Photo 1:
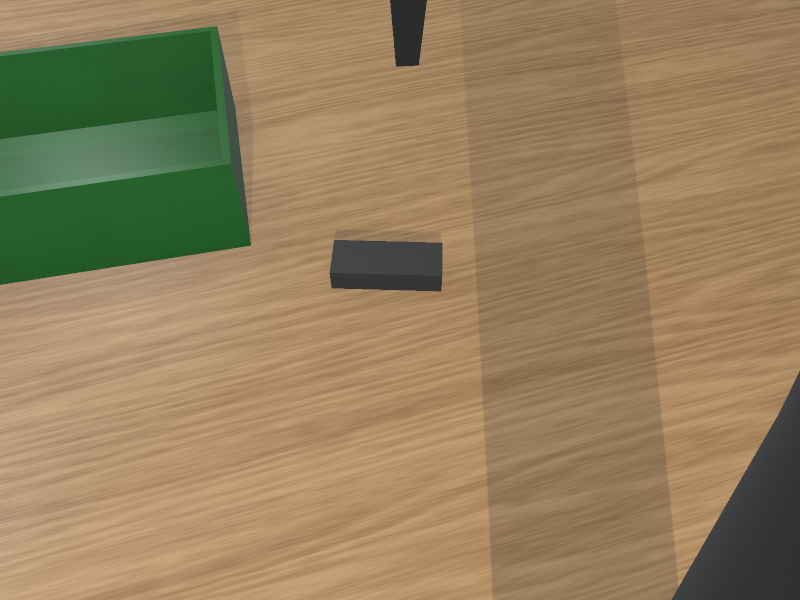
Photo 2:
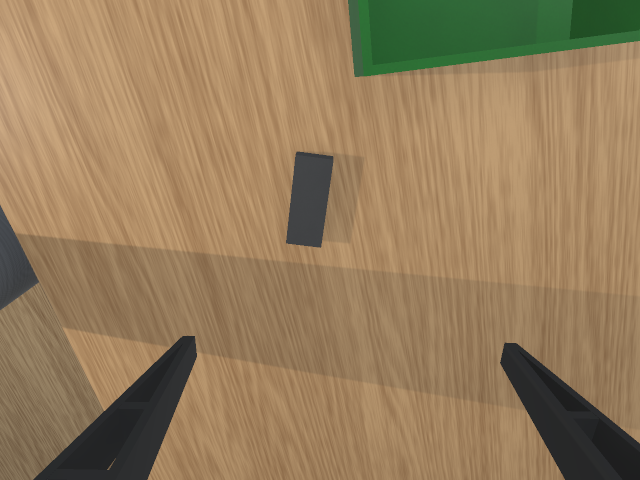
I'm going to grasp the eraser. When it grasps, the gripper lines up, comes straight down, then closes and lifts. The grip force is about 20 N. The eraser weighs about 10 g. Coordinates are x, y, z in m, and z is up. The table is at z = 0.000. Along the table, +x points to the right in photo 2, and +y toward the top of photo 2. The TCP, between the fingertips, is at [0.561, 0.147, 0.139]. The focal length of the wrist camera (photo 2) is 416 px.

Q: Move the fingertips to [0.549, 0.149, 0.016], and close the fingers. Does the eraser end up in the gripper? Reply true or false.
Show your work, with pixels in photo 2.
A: Open fingertips: [236, 212] and [396, 216]
Their height above the table: 0.016 m
Way in: clear.
Between the pads: nothing. They close 0.005 m short of it.
Answer: false

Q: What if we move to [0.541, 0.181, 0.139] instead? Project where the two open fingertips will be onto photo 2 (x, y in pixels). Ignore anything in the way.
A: [106, 238] and [447, 246]

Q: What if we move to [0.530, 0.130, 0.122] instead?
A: [127, 358] and [388, 364]
